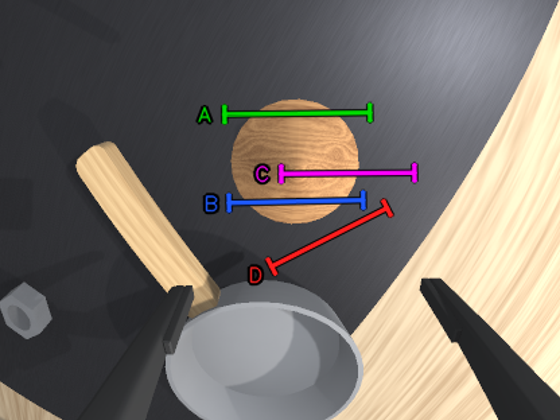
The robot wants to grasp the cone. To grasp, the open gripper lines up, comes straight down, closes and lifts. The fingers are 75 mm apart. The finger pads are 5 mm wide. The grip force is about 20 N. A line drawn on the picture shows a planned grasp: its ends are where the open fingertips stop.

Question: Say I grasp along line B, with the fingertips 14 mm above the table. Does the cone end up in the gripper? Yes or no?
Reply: No
